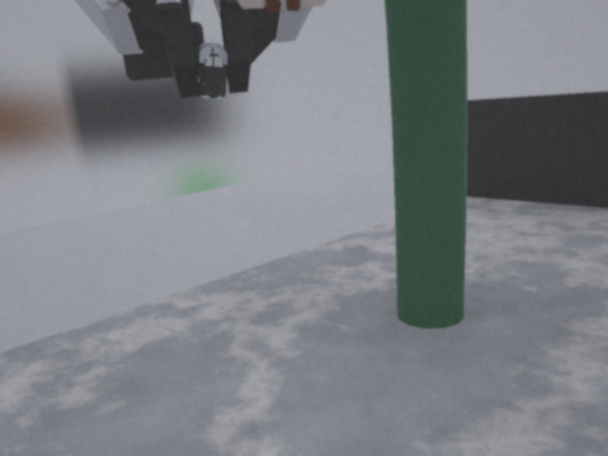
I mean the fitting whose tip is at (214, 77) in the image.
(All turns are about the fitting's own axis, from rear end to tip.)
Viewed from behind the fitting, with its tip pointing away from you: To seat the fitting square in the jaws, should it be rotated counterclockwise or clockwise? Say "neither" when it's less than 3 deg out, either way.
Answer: clockwise
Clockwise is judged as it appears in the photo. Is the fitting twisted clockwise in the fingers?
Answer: yes
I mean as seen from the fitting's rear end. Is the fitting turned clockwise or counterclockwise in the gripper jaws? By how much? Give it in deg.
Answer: counterclockwise, 8.6 deg
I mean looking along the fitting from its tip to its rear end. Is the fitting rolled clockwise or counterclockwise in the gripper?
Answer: clockwise
